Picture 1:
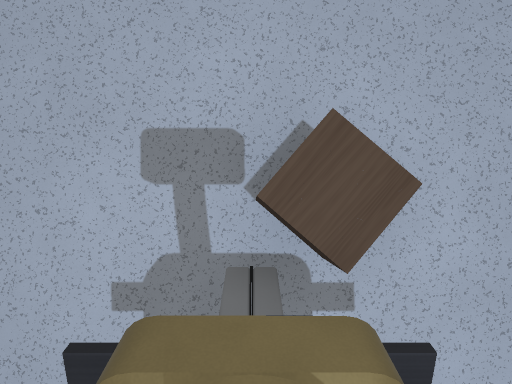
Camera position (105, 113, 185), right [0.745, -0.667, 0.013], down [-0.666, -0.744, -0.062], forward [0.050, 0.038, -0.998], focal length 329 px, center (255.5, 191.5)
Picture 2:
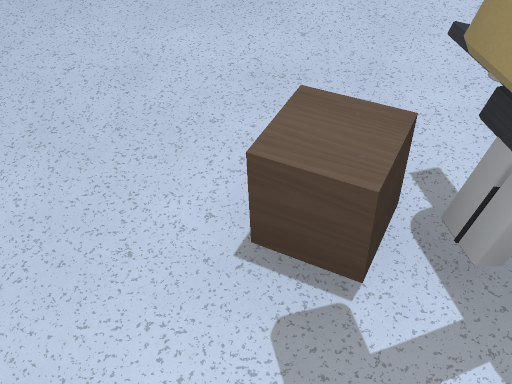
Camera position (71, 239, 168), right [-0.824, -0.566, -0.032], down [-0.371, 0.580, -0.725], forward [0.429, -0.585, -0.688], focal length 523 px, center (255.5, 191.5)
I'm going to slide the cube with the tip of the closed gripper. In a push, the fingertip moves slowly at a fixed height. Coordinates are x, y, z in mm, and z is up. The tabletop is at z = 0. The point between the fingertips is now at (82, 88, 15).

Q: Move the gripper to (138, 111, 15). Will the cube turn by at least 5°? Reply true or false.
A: true

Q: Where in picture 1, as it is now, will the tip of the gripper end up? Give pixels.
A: (301, 172)

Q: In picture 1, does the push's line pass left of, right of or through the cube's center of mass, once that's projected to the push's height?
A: Left of it

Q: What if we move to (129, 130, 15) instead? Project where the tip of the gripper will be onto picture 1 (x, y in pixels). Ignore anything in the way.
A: (263, 157)
